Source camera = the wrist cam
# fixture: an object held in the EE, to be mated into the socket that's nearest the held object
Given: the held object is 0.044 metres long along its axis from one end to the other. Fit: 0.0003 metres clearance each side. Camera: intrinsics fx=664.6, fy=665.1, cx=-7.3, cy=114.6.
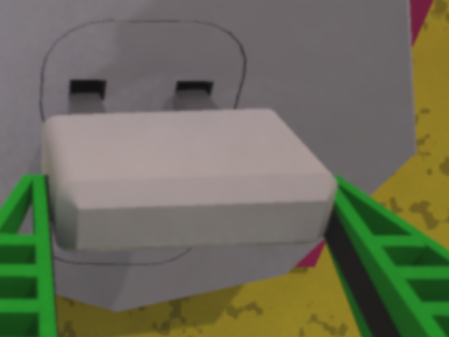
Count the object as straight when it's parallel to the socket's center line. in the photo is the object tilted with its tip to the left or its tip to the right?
left
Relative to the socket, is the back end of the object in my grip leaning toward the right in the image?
Yes
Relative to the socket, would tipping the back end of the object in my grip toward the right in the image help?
No
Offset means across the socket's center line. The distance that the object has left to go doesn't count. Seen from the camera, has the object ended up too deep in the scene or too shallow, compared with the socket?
Too deep
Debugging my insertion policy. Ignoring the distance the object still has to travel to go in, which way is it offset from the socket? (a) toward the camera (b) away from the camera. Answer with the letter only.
b
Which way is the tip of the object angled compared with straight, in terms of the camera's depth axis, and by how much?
Away from the camera, 9°
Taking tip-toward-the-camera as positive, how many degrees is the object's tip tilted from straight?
-9 degrees
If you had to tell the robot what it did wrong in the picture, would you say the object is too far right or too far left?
I'd say it's too far left.
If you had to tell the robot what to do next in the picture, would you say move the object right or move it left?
I'd say move it right.
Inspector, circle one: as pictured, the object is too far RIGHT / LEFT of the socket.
Left
